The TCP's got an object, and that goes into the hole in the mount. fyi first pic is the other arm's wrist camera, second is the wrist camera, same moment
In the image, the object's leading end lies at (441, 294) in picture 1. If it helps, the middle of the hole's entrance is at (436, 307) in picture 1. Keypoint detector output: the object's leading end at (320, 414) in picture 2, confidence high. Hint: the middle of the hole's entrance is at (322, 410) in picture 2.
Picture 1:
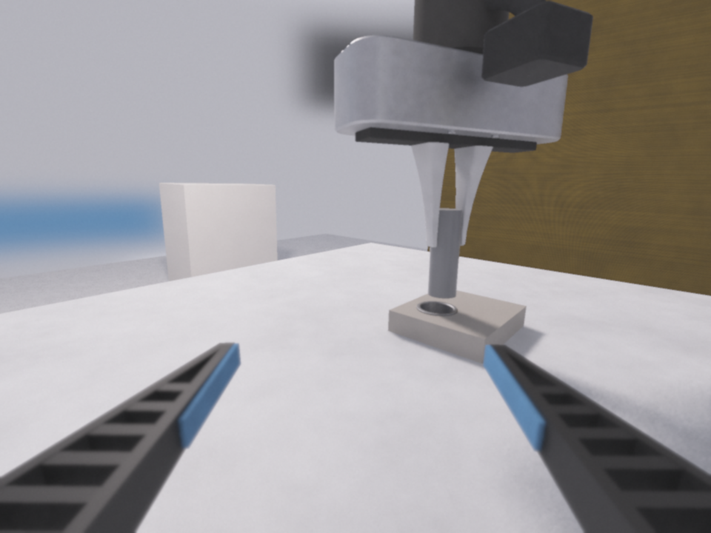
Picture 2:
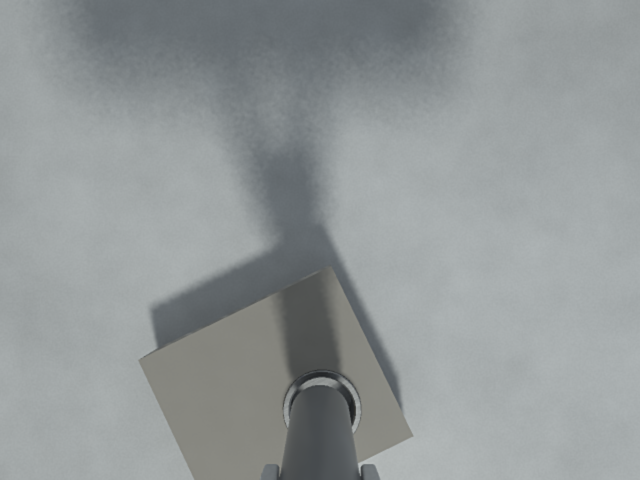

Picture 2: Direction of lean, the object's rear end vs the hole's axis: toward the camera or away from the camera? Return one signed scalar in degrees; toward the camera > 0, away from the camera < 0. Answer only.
-1.2
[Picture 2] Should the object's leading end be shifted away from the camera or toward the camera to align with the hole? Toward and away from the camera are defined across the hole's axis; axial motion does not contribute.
away
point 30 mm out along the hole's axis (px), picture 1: (439, 268)
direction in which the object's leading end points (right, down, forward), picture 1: [-0.02, 0.98, 0.21]
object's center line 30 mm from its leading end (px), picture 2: (320, 466)
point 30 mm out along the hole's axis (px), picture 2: (322, 454)
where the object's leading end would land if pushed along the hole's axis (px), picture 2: (320, 400)
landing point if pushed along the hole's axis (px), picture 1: (440, 308)
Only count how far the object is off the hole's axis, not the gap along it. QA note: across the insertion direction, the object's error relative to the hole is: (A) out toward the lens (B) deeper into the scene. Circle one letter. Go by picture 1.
A
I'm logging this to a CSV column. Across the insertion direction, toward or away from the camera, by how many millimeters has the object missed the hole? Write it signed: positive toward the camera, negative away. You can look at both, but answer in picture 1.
2.4
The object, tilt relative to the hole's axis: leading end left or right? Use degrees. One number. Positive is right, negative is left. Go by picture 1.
0.8
